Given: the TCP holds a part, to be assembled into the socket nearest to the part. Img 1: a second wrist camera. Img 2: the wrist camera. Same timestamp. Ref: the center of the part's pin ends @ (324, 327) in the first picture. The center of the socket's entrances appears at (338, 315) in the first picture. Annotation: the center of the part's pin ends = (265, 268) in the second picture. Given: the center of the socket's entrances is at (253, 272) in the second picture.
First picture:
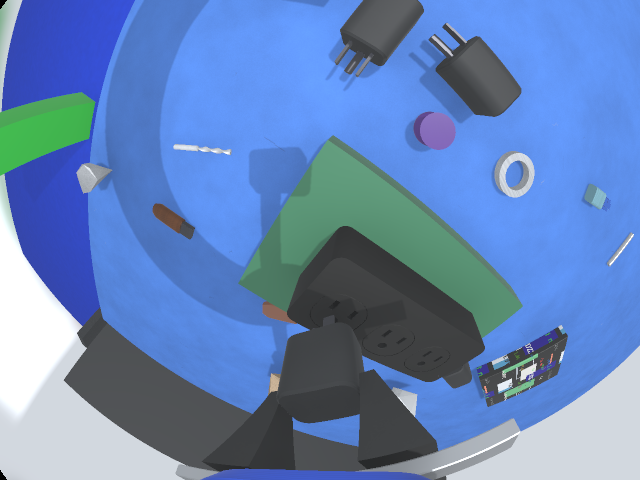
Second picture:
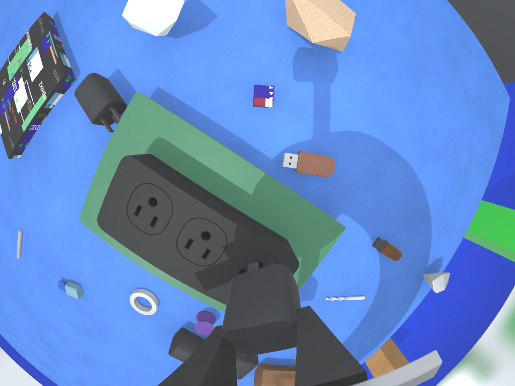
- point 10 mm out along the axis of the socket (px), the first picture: (336, 328)
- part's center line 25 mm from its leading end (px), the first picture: (324, 359)
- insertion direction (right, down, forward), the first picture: [0.14, -0.49, 0.86]
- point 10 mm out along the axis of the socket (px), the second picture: (254, 280)
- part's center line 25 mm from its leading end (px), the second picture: (264, 297)
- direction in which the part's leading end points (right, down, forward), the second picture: [0.01, -0.34, 0.94]
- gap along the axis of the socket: 5.4 mm
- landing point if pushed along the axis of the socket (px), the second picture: (264, 264)
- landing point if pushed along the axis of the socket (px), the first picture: (326, 320)

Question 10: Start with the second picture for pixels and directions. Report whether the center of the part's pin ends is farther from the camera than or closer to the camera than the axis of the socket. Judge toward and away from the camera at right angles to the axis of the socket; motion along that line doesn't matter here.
closer

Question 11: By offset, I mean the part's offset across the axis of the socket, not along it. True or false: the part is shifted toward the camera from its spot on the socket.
True

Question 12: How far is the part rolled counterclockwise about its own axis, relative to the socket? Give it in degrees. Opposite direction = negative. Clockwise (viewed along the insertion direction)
-33.3

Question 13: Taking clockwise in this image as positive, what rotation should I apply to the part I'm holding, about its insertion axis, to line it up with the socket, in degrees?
-33.3°

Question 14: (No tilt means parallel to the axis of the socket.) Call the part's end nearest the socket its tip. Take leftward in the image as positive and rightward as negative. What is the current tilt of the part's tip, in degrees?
-8.1°

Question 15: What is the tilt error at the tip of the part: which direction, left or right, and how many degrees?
Right, 8.1°

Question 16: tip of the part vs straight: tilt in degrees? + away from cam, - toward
-8.9°

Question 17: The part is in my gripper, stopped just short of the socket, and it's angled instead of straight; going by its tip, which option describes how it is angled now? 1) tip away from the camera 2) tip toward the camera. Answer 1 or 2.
2

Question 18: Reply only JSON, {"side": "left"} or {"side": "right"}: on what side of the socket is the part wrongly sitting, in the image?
{"side": "right"}

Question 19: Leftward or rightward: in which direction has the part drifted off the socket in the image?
Rightward

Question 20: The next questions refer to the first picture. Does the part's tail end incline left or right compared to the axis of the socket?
right
